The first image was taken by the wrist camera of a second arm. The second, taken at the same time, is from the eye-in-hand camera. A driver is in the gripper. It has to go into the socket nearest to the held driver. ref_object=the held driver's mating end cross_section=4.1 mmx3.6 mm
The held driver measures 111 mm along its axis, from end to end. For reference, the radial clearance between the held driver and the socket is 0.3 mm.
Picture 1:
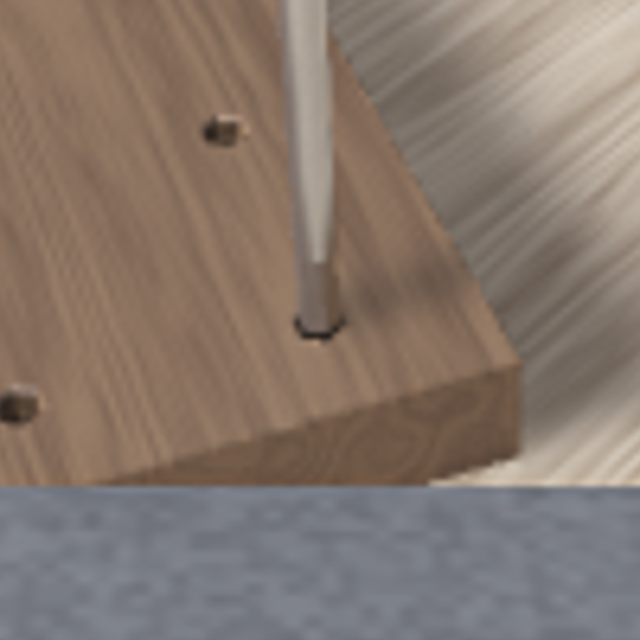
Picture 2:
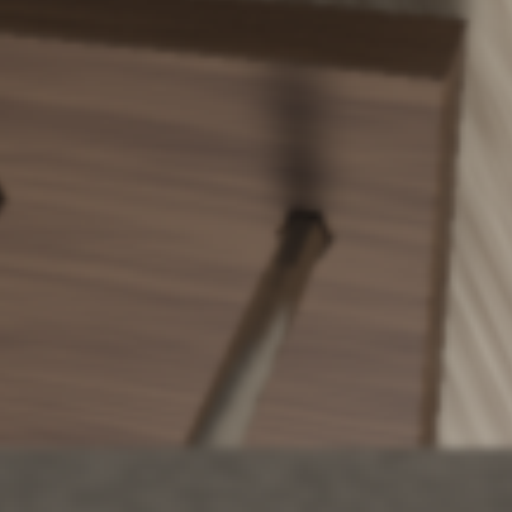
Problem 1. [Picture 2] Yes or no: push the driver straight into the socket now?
Yes. It's lined up and straight, so slide it straight in.
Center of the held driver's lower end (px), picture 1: (319, 321)
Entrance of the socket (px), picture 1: (319, 322)
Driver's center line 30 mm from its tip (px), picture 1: (306, 86)
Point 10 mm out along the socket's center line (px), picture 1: (315, 249)
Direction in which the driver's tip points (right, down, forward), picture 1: [0.06, 0.72, 0.69]
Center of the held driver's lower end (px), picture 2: (304, 234)
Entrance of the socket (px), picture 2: (304, 234)
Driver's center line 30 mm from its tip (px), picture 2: (231, 401)
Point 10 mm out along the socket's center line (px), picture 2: (282, 284)
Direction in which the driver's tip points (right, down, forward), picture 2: [0.26, -0.43, 0.86]
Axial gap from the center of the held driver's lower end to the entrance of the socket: 0.1 mm
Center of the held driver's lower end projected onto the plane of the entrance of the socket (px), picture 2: (304, 234)
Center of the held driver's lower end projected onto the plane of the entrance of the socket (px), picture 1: (319, 322)
